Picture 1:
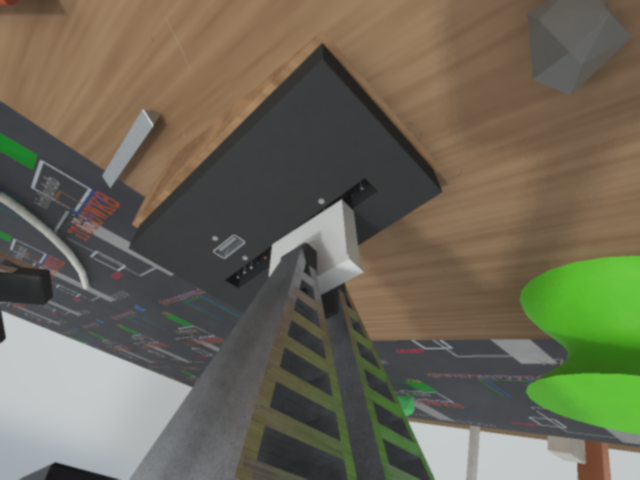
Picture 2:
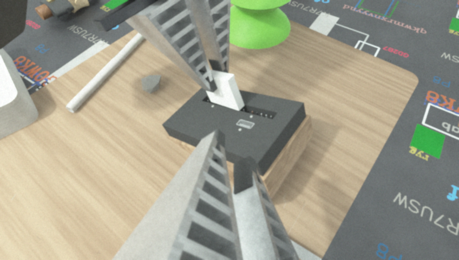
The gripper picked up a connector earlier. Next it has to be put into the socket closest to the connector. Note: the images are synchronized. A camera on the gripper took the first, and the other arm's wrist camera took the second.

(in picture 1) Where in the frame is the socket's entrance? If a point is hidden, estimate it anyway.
[333, 211]
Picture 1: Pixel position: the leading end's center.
[311, 228]
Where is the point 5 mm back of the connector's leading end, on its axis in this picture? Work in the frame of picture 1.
[311, 237]
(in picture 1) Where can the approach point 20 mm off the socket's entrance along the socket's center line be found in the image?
[336, 252]
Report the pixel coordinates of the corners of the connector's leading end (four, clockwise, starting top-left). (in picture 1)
[272, 244], [341, 199], [353, 210], [284, 253]
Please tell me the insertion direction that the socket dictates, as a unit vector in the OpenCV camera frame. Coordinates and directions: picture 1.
[0.00, -0.68, 0.73]
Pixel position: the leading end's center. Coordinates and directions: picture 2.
[227, 103]
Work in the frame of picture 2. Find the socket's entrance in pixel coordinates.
[217, 101]
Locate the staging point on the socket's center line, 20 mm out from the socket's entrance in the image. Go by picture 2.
[209, 81]
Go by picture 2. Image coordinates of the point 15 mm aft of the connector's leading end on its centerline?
[220, 88]
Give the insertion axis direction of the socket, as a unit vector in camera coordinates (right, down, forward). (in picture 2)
[0.31, 0.70, 0.64]
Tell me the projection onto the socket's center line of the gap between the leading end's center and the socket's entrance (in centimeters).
0.03
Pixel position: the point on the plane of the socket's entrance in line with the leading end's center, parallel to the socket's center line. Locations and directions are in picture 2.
[227, 103]
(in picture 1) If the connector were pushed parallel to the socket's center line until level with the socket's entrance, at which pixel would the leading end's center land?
[311, 227]
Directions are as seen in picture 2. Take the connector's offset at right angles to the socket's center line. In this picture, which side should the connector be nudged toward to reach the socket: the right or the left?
It should be nudged toward the left.
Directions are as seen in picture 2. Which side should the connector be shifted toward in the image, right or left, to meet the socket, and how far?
Left, 6.5 mm
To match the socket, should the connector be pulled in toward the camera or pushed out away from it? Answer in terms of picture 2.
Pushed out
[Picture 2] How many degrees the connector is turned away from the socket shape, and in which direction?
3.4° clockwise
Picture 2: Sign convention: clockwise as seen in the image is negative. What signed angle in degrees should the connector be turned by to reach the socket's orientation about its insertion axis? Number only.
3.4
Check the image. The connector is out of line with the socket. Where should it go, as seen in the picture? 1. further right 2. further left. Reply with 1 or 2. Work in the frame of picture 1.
1
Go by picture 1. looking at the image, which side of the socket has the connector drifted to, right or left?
left
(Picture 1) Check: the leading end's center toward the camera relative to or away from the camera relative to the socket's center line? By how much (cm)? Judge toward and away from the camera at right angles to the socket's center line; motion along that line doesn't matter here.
0.72 cm away
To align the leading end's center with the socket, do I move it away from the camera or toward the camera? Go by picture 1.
toward
